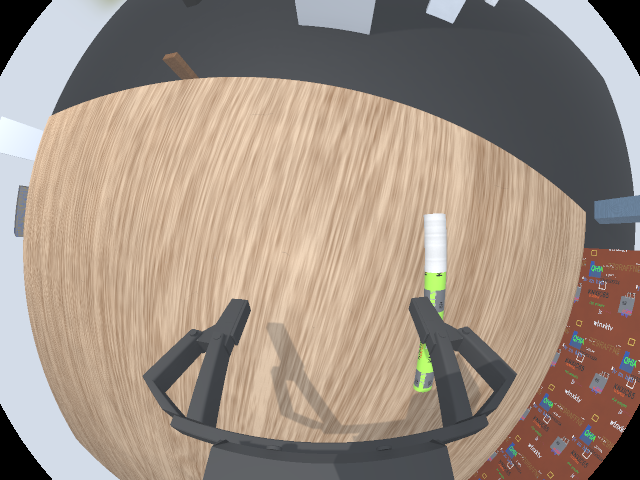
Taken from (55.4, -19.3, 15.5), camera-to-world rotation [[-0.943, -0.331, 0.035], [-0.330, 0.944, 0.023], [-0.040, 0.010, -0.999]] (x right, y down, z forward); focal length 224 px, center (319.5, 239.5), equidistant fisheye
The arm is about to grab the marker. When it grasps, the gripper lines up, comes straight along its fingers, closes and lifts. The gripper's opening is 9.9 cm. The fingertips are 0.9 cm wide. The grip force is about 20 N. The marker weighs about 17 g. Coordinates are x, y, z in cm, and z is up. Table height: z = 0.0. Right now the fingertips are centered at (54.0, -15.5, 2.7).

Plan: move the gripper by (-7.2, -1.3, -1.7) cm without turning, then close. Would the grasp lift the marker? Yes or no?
Yes

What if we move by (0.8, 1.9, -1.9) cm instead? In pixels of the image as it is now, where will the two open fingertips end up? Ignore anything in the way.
(242, 316) and (380, 317)

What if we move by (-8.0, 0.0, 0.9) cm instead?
(372, 352) and (500, 330)

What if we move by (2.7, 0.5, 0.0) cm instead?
(212, 295) and (367, 299)
